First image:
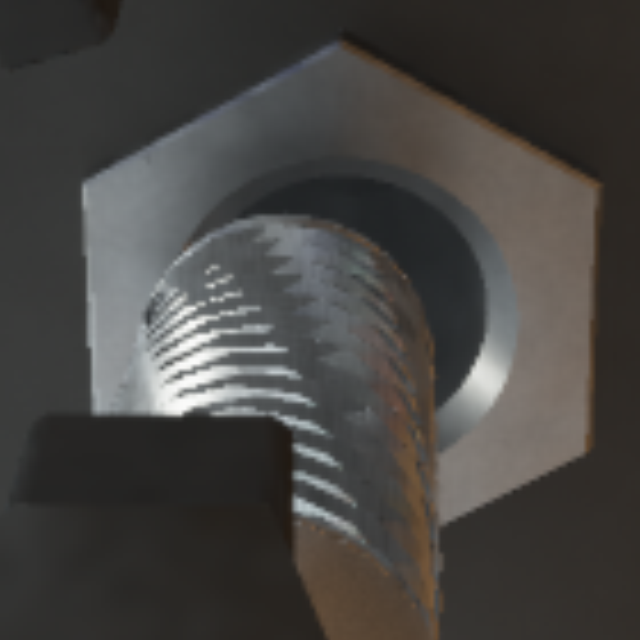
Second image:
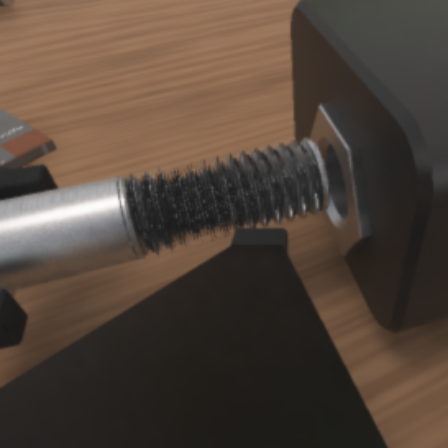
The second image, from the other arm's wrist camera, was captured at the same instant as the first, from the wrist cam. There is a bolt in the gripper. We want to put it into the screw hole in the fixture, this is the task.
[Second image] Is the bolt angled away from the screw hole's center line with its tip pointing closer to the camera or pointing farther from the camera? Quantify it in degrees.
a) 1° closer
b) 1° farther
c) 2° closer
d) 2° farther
d
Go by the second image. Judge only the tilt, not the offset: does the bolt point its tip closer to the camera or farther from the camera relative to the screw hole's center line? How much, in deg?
farther, 2°
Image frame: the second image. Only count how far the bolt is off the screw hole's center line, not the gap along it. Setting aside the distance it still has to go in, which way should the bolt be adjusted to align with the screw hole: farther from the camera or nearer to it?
Farther
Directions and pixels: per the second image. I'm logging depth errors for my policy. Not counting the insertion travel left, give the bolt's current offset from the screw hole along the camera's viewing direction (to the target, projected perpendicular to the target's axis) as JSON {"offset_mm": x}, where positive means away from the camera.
{"offset_mm": -2}
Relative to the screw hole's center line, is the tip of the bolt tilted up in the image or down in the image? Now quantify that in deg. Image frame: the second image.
up, 1°
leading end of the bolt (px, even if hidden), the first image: (286, 346)
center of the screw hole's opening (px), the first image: (342, 323)
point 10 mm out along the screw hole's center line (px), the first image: (339, 385)
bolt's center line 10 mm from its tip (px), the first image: (278, 405)
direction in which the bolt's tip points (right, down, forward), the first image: [0.02, -0.32, 0.95]
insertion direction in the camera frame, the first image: [0.01, -0.36, 0.93]
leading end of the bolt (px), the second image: (316, 175)
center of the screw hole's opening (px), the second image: (330, 183)
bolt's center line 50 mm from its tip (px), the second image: (108, 222)
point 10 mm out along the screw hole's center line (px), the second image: (293, 191)
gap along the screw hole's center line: 0.4 cm
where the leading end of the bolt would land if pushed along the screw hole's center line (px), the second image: (330, 172)
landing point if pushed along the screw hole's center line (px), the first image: (288, 324)
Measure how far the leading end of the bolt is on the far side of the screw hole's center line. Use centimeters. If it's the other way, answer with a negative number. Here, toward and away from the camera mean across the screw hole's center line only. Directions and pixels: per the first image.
0.0
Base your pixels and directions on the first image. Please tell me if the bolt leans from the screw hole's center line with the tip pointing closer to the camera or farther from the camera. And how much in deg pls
farther, 2°
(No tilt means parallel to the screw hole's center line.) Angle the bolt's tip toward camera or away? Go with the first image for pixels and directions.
toward
